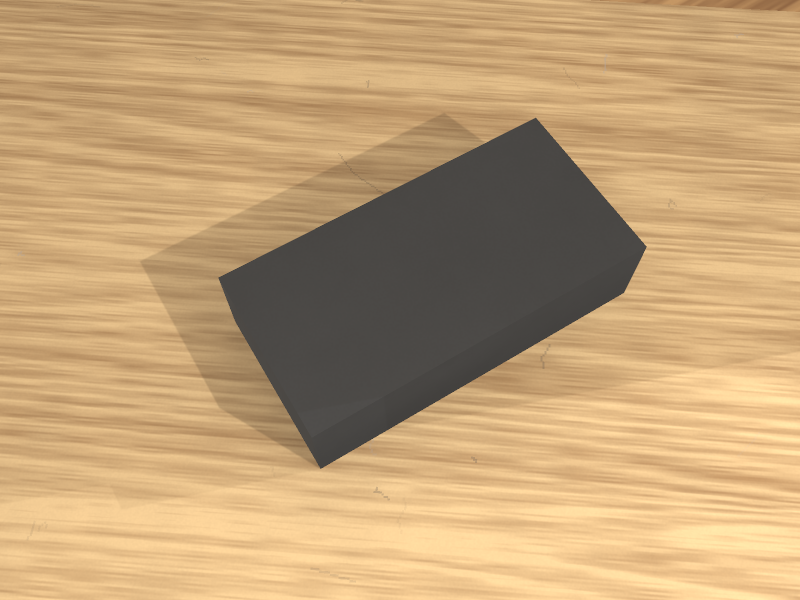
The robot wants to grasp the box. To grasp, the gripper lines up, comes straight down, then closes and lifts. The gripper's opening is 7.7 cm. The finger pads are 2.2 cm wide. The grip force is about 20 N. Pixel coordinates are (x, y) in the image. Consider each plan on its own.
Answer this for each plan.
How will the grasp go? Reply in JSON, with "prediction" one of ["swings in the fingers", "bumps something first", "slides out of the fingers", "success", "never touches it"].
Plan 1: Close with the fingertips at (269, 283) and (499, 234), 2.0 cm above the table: {"prediction": "bumps something first"}
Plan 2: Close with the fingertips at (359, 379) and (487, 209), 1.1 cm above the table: {"prediction": "bumps something first"}
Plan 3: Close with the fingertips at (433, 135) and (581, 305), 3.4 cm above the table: {"prediction": "never touches it"}
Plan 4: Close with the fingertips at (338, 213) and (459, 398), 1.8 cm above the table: {"prediction": "success"}
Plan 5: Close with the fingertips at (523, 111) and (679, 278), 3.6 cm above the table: {"prediction": "never touches it"}
